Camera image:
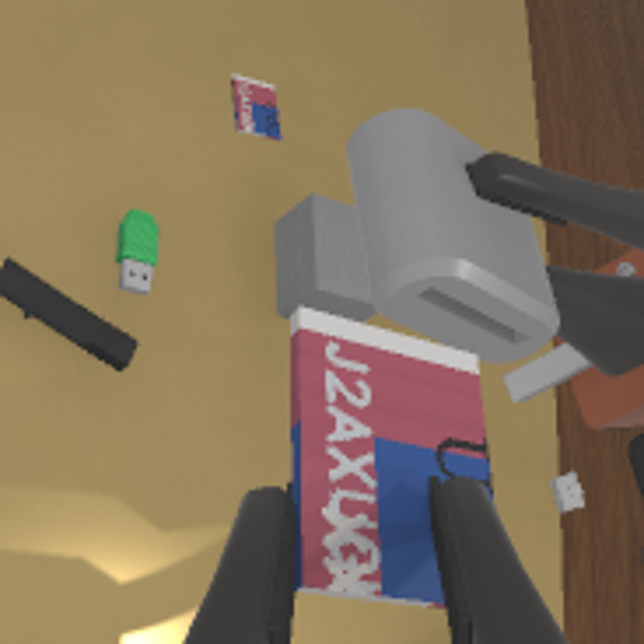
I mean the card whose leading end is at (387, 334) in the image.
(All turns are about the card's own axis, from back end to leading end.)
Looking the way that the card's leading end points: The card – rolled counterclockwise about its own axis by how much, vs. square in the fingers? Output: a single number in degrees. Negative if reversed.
-31
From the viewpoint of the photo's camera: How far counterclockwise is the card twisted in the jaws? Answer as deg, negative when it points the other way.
-31
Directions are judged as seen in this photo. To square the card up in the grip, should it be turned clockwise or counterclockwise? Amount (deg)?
counterclockwise, 31°
